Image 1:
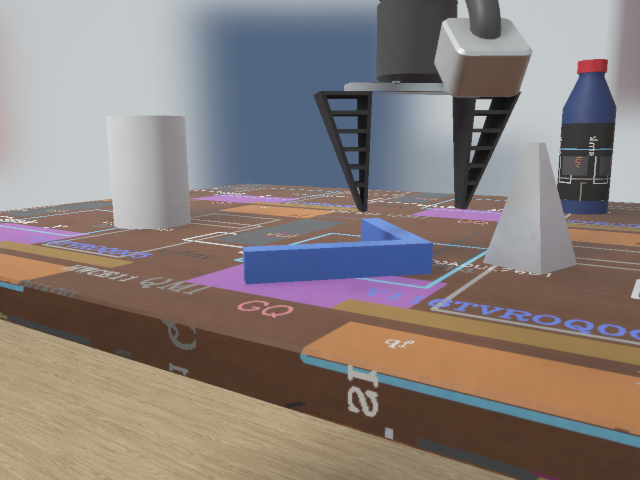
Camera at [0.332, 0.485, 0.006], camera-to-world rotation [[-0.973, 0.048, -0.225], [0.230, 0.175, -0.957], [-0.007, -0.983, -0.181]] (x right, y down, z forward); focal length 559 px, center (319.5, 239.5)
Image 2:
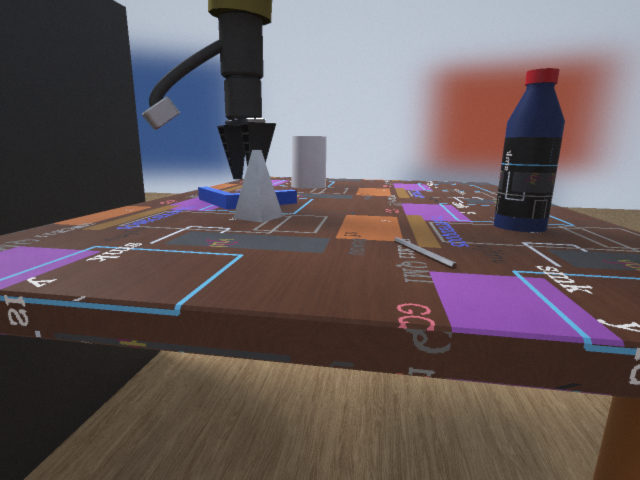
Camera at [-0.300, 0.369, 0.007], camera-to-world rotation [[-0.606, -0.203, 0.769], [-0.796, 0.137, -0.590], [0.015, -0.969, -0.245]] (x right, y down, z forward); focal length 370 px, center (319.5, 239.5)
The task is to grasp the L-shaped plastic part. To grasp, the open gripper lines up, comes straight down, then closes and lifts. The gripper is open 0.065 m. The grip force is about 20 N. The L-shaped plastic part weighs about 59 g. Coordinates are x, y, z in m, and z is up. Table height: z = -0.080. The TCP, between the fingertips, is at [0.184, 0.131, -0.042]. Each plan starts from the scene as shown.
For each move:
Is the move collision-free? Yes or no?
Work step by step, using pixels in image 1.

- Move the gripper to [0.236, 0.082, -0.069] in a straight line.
Path of the gripper's tip: [412, 209] to [320, 238]
Height above the table: 0.038 m to 0.011 m
After 0.052 m, a finger hits the L-shaped plastic part at [399, 229].
Answer: No

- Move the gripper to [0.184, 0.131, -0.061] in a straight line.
Path of the gripper's tip: [412, 209] to [411, 235]
Height above the table: 0.038 m to 0.019 m
Nothing is in the way.
Answer: Yes

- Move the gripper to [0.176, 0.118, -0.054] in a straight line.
Path of the gripper's tip: [412, 209] to [415, 223]
Height above the table: 0.038 m to 0.026 m
Nothing is in the way.
Answer: Yes

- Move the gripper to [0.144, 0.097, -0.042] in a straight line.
Path of the gripper's tip: [412, 209] to [444, 201]
Height above the table: 0.038 m to 0.038 m
Nothing is in the way.
Answer: Yes
